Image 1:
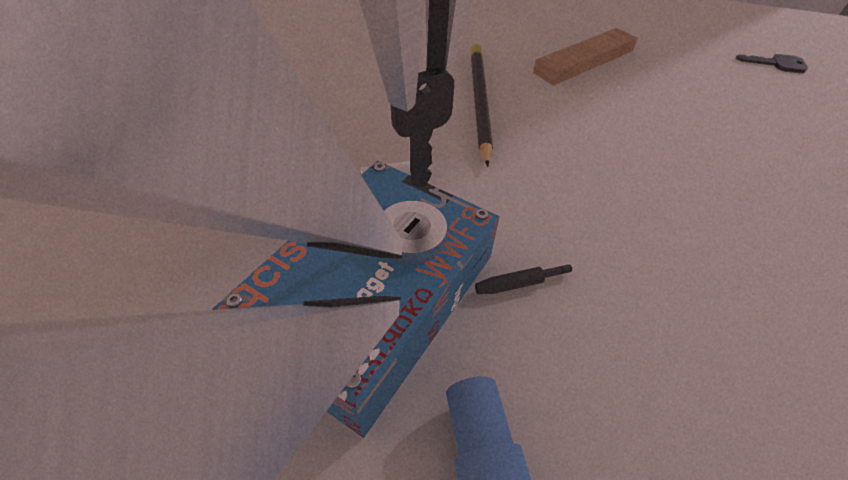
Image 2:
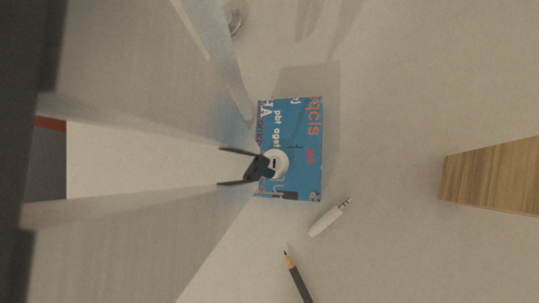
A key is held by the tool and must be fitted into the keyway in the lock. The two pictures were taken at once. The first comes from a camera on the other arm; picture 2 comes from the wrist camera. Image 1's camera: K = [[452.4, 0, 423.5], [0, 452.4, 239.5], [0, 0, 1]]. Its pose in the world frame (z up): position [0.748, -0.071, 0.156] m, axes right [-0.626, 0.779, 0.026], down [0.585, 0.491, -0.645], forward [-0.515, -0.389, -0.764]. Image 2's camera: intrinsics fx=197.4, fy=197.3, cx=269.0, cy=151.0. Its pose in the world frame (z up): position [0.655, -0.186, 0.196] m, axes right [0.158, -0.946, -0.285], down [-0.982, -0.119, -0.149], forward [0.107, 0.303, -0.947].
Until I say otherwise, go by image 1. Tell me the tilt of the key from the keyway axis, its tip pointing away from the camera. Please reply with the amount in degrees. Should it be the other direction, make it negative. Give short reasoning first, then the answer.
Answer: If it were straight, the key would be seen about 47° from end-on
It's seen about 43° from end-on
Its rear end leans 47 - 43 = 4° towards the camera, so its tip points away from the camera
=> 4

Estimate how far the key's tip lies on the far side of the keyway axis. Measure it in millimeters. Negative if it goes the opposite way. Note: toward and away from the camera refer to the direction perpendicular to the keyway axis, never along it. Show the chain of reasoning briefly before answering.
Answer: Image 1: tip at (421,185), keyway at (412,225)
Image 2: tip at (273,174), keyway at (274,163)
Let g be the gap along the axis, d the offset away from image 1's camera, and s the offset to the right in image 1
s ≈ 3.1 mm
In image 1 it looks 14.5 mm out along the axis: 0.67 g + 0.74 d - 0.01 s = 14.5
In image 2 it looks -2.2 mm out along the axis: 0.28 g - 0.73 d + 0.63 s = -2.2
Solving: g = 10.8 mm, d = 9.8 mm
=> 9.8

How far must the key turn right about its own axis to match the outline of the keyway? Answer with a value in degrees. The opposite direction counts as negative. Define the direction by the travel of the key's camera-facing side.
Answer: 31

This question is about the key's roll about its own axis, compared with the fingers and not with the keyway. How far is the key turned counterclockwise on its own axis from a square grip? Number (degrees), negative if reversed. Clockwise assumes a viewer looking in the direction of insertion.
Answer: -31

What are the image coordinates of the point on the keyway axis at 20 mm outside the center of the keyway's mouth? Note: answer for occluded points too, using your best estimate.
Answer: (412,184)

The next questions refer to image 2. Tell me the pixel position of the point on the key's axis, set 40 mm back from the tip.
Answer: (254,168)

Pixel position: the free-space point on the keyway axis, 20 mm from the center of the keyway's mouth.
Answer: (267,161)

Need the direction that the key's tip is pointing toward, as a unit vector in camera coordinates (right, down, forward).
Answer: [0.31, 0.21, 0.93]

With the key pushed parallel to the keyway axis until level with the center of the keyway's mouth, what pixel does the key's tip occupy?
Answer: (276,175)

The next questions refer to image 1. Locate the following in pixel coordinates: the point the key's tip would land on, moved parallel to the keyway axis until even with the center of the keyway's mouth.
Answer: (420,206)
